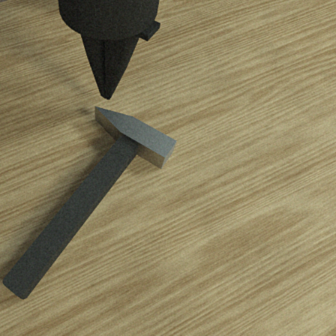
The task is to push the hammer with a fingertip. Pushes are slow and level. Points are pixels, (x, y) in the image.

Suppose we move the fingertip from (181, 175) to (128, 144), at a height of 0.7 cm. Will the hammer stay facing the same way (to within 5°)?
Yes
